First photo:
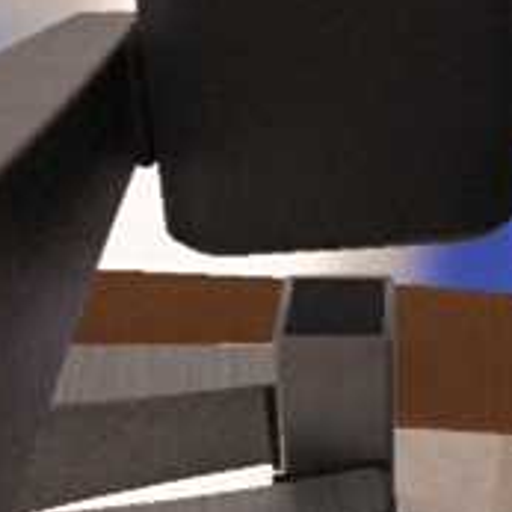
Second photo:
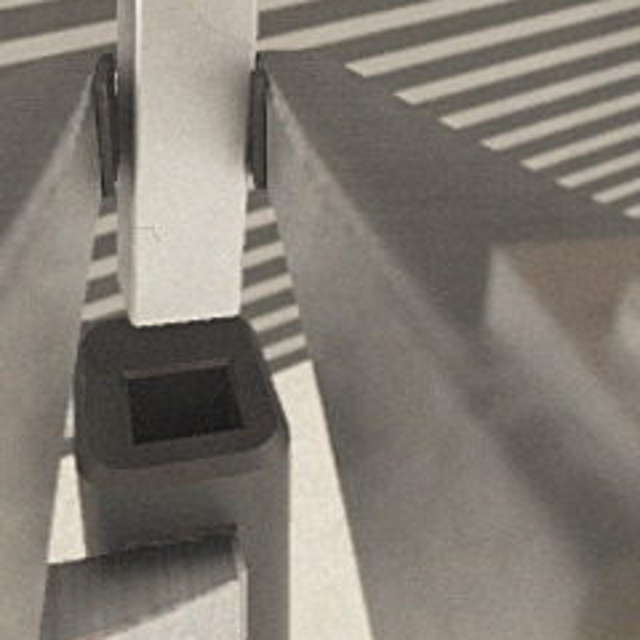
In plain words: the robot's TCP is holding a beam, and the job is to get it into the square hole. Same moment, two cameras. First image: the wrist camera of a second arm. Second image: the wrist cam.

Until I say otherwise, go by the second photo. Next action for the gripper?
Tilt the beam's rear end 4 degrees to the left, pivoting on its tip. Turn it 5 degrees clockwise, as seen from its rear end. Shift the beam 3.8 mm nearer to the camera. Then guide it straight in.
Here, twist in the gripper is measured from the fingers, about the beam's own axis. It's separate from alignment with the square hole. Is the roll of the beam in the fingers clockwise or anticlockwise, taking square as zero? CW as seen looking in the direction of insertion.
anticlockwise
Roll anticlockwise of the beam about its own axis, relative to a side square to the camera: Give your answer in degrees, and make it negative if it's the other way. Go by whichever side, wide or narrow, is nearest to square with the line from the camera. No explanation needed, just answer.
+13
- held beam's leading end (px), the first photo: [336, 305]
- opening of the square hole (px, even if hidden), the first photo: [299, 200]
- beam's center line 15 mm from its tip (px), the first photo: [339, 396]
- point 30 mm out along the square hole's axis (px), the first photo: [314, 400]
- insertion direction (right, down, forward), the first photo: [-0.02, -0.93, -0.36]
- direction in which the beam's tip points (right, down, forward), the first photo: [0.01, -0.91, -0.42]
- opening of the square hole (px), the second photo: [183, 398]
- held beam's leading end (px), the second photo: [176, 292]
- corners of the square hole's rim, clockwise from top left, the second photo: [126, 374], [226, 360], [245, 424], [133, 441]
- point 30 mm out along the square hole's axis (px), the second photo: [173, 211]
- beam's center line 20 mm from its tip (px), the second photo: [180, 163]
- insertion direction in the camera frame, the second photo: [0.00, 0.93, 0.37]
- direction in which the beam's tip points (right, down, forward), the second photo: [-0.07, 0.92, 0.38]
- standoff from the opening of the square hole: 15.5 mm
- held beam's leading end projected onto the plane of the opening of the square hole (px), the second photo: [181, 382]
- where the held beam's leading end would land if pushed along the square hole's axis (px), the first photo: [329, 198]
